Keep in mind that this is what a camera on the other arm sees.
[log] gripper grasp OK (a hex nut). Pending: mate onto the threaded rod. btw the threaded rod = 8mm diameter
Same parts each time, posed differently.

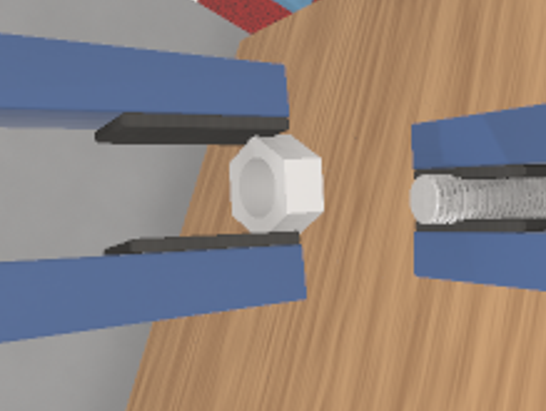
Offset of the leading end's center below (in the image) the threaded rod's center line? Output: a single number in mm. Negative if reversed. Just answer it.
-2.5
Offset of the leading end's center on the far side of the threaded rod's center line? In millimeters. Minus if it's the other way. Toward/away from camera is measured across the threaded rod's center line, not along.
3.4

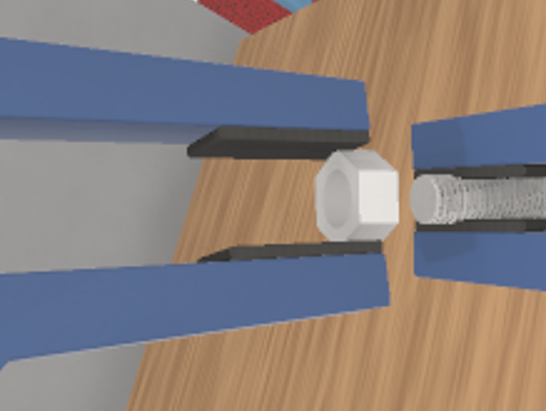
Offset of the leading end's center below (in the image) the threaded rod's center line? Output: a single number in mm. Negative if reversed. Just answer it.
-0.2
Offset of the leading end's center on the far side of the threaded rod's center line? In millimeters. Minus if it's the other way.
0.0

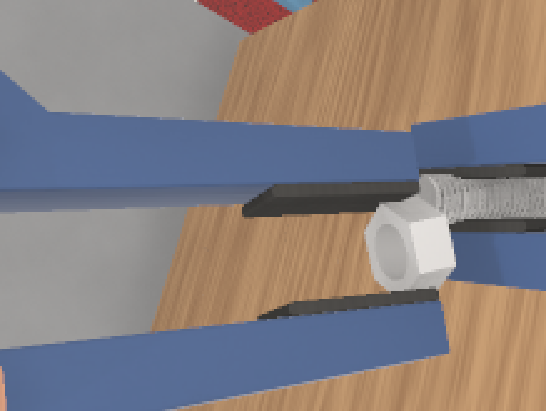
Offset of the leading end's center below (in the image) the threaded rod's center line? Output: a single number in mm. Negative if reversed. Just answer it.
6.8
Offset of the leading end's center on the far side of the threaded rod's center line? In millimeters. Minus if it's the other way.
-3.5

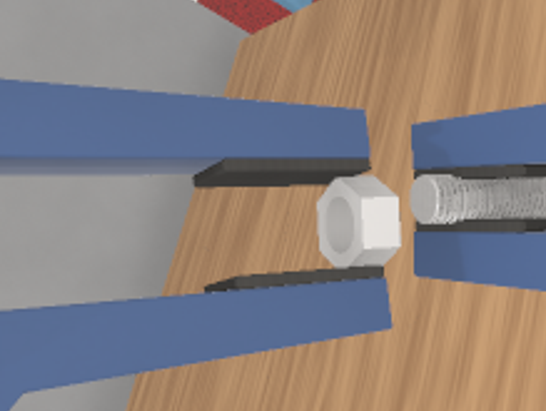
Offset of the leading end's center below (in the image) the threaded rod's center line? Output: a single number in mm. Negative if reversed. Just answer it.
3.4
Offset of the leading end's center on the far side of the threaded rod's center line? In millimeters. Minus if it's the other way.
3.2

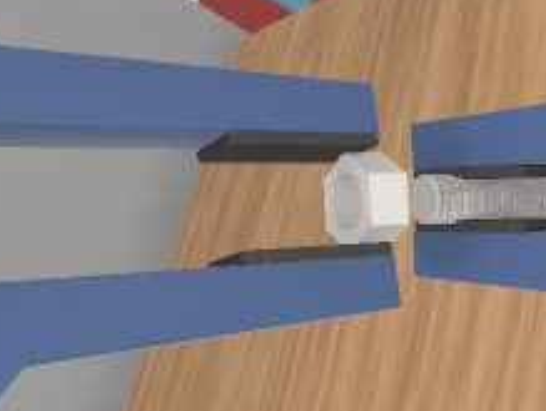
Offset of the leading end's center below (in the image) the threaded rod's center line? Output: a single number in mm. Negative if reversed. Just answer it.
0.0
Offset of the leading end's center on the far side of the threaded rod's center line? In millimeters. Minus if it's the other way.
0.0
